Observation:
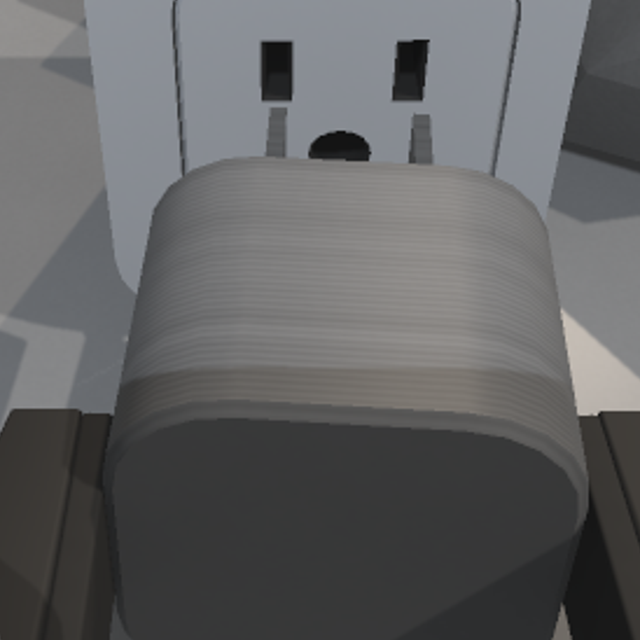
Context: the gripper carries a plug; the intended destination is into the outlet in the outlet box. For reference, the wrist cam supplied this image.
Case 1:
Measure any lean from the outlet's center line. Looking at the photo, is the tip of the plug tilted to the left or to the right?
To the right.

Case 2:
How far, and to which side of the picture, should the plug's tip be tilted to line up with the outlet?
3° to the left

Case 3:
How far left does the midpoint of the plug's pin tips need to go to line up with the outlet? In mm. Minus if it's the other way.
0.0

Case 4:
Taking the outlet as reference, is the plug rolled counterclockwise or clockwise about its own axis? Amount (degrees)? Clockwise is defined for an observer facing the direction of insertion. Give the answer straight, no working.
1° clockwise

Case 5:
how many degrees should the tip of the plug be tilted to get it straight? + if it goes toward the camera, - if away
+4°
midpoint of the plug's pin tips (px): (345, 177)
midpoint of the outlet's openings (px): (341, 110)
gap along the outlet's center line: 8.6 mm
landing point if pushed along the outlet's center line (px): (341, 113)
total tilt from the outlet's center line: 6°
